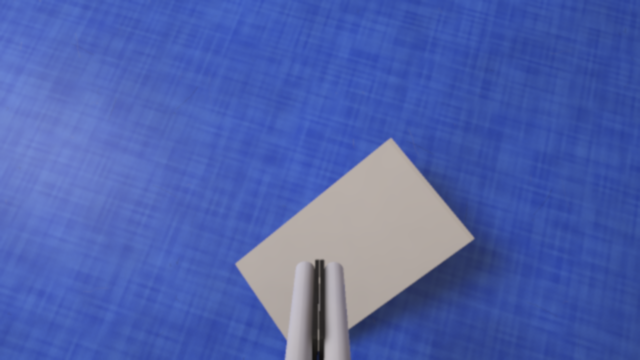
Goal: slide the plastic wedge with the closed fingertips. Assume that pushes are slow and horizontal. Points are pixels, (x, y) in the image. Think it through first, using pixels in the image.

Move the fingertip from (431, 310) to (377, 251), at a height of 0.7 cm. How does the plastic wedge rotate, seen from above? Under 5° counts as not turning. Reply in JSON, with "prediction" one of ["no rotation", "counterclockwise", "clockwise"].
Center of mass: (366, 236)
The line of the push goes through the center of mass.
That leaves almost no lever to turn it.
Answer: {"prediction": "no rotation"}
